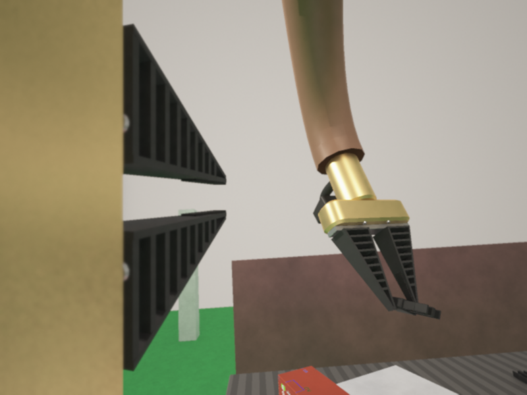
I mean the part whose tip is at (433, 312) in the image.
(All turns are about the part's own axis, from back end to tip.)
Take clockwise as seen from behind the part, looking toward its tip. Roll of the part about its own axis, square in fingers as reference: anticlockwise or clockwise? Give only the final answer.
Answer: anticlockwise

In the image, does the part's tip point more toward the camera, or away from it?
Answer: toward

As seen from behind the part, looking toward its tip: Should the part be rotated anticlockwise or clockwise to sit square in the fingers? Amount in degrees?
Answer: 26° clockwise

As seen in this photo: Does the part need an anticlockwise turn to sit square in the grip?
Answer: yes

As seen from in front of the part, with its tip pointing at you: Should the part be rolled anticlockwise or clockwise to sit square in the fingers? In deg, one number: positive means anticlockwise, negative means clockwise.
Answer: 26
